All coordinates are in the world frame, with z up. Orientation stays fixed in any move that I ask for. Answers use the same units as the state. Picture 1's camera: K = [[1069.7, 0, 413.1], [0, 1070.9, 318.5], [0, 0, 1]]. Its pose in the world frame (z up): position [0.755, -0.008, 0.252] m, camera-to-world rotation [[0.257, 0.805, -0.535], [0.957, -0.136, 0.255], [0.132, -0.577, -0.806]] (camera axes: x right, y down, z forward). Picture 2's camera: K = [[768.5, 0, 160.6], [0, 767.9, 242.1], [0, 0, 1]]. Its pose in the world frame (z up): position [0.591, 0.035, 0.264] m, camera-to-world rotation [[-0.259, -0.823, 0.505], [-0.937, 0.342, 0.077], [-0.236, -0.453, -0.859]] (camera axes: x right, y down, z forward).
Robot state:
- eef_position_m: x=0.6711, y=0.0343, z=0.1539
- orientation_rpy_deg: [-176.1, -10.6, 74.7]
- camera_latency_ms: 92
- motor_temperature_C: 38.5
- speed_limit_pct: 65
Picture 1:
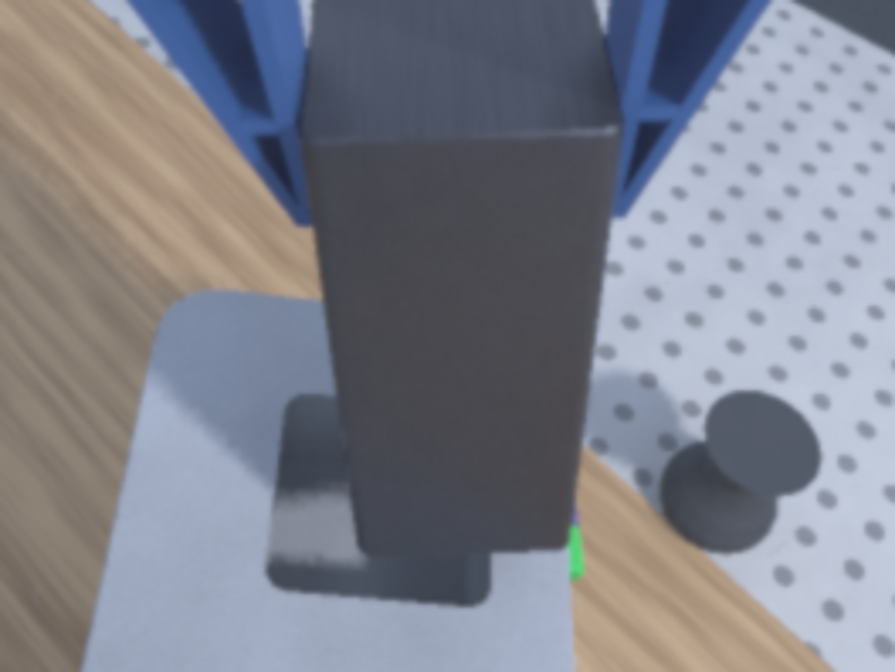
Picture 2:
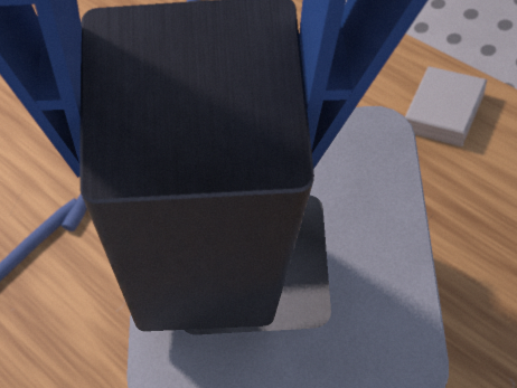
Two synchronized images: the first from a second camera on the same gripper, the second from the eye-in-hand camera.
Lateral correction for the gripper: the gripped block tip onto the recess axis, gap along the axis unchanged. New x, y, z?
x=0.6701, y=0.0223, z=0.1539
